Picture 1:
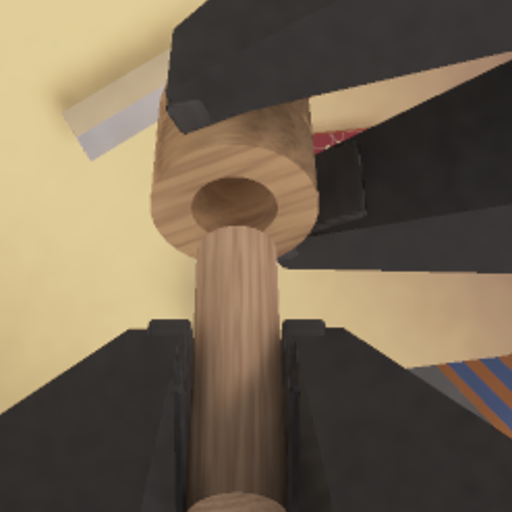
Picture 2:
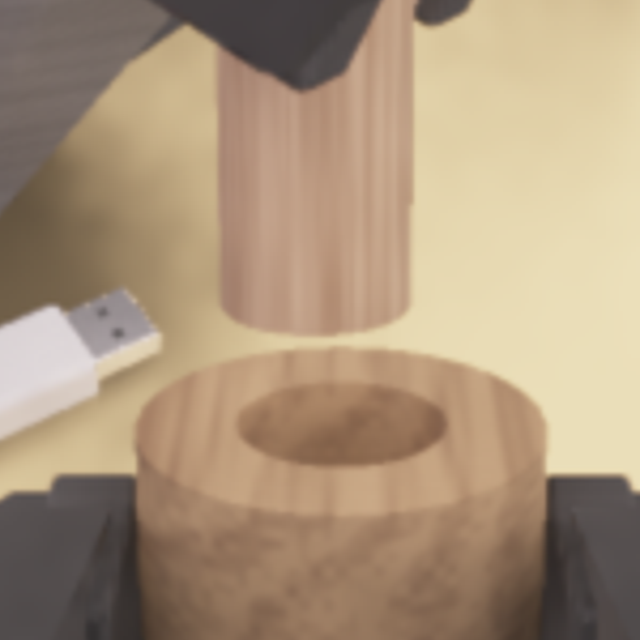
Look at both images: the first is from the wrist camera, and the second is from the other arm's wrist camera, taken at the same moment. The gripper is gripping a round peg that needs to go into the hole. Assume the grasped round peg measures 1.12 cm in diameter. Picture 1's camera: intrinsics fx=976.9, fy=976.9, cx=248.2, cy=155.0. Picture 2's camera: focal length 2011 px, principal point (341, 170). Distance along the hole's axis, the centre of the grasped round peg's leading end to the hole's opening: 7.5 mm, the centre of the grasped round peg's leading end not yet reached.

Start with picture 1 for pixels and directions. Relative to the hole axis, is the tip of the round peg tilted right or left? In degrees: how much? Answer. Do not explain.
0°

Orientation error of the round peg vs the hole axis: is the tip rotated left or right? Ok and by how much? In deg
0°

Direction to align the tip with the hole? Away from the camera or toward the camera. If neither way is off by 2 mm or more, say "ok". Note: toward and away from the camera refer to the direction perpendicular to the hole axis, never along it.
ok

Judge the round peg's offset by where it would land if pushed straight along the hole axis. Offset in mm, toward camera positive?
-1.5 mm
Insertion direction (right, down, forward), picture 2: [0.00, 0.96, 0.29]
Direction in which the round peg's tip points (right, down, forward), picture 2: [0.00, 0.96, 0.29]
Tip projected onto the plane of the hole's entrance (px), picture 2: (316, 420)
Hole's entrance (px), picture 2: (341, 422)
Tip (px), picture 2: (315, 302)
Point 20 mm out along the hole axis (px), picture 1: (234, 316)

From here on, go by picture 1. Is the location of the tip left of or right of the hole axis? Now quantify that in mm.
Right, 0.4 mm

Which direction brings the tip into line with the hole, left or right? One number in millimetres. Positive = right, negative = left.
-0.4
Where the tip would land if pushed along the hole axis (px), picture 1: (236, 216)
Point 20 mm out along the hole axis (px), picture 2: (341, 97)
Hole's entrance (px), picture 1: (234, 208)
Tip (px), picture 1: (236, 253)
